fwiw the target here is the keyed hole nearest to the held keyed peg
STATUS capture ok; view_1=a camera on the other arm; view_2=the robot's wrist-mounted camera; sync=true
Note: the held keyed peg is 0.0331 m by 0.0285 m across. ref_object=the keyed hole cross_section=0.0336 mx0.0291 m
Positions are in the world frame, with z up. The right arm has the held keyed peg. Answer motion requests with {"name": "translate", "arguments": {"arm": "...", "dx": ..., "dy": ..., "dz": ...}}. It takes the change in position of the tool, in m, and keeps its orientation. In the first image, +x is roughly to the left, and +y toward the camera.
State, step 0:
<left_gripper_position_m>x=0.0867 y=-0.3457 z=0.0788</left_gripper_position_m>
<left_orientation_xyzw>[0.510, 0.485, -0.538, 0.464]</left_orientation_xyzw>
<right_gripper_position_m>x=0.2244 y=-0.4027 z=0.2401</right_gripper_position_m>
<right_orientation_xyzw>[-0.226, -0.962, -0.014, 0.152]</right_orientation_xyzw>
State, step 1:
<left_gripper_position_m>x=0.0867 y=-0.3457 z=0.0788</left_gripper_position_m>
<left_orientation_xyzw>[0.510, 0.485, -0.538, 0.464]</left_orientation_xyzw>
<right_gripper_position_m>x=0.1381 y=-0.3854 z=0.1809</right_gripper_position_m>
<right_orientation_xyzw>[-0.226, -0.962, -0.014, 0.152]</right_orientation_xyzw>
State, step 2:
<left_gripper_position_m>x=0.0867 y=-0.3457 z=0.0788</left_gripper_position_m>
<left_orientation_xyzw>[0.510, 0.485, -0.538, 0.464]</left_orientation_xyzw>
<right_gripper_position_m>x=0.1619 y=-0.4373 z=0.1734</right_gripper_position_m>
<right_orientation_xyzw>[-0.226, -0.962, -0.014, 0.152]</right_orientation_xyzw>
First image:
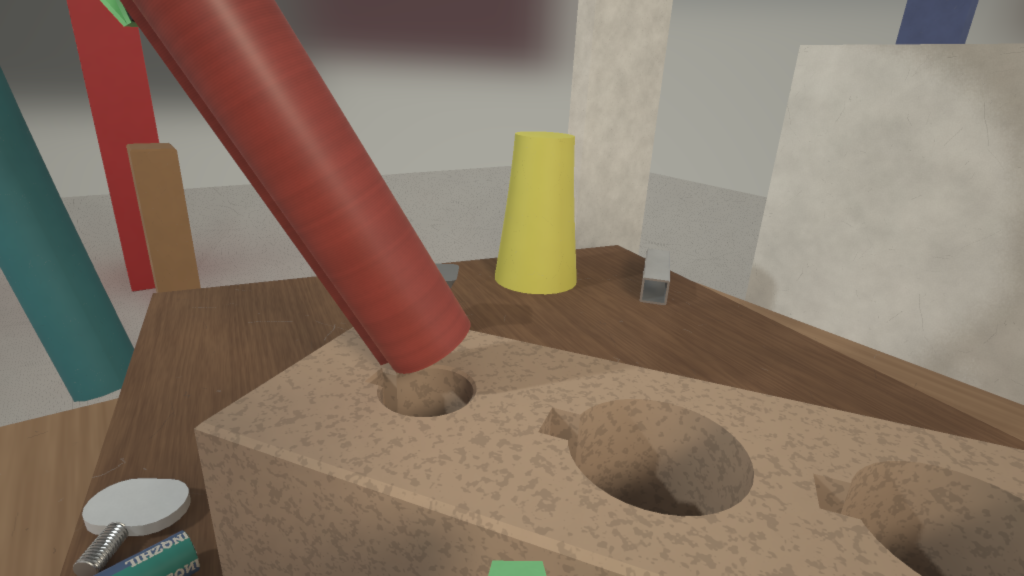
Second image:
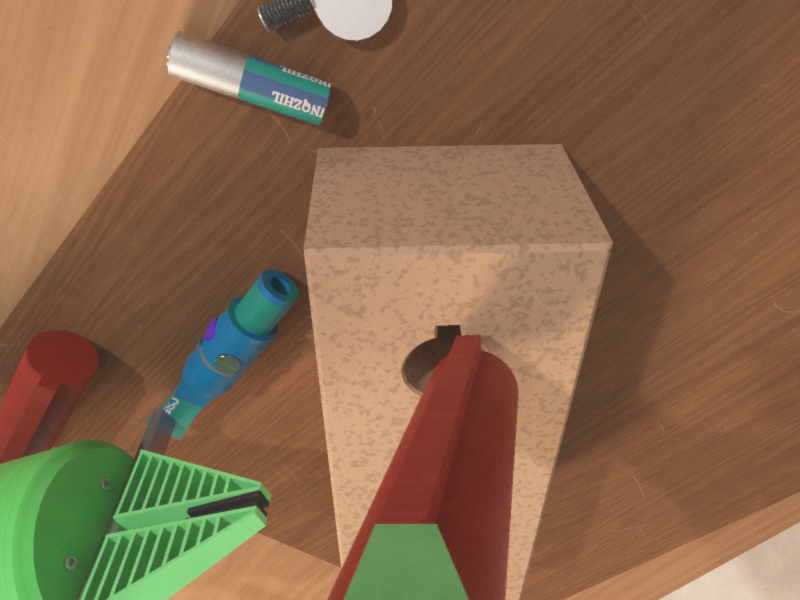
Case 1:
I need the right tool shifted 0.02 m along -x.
{"name": "translate", "arguments": {"arm": "right", "dx": -0.0200, "dy": 0.0000, "dz": 0.0000}}
